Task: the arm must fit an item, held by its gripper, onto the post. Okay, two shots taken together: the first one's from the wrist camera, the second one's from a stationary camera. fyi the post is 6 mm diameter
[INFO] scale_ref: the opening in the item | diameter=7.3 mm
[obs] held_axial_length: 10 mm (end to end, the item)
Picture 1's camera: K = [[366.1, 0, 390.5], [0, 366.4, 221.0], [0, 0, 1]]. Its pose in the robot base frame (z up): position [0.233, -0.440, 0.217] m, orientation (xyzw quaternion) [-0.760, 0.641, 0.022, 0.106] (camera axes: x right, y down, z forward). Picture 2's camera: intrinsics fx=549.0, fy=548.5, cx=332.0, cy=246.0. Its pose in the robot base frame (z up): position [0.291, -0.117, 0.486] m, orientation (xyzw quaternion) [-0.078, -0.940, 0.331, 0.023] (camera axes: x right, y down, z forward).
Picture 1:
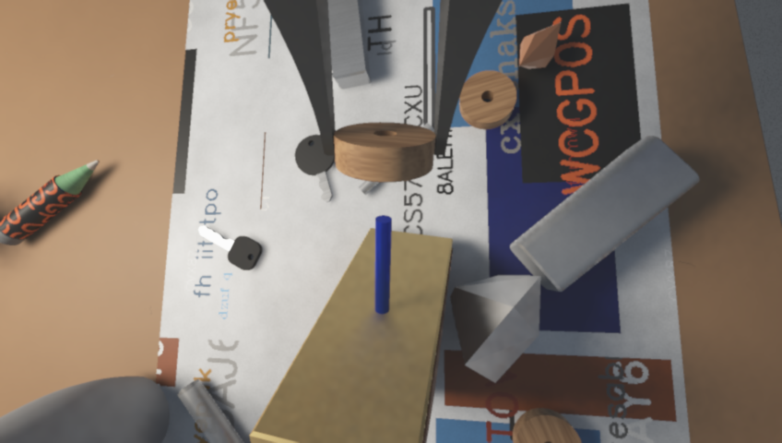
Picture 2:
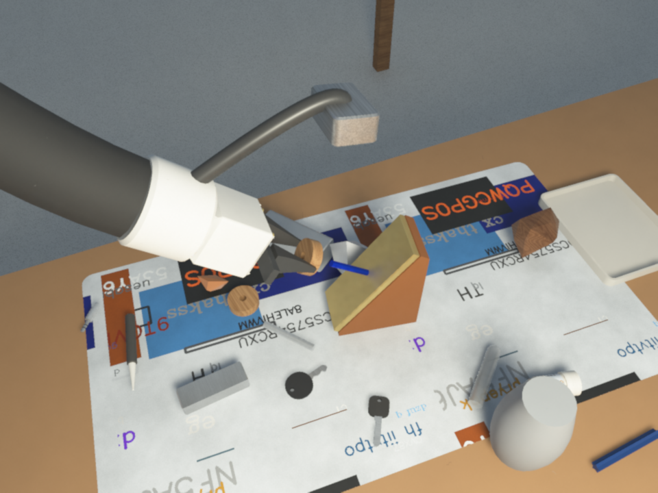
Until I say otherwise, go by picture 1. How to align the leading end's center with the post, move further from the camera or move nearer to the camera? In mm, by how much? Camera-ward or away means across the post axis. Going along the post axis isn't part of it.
1 mm further
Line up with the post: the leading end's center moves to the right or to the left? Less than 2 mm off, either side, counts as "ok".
ok
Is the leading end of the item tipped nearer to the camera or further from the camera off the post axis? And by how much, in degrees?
0°
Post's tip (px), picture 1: (383, 218)
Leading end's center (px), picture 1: (384, 164)
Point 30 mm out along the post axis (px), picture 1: (384, 135)
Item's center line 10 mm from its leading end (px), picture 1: (385, 134)
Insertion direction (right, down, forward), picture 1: [-0.02, 0.89, 0.46]
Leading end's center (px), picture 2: (312, 258)
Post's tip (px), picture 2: (331, 263)
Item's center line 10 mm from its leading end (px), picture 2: (303, 255)
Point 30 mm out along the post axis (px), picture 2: (303, 256)
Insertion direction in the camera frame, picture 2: [0.81, 0.22, 0.54]
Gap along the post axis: 20 mm
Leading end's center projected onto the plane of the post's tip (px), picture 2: (331, 262)
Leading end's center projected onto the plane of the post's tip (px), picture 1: (383, 219)
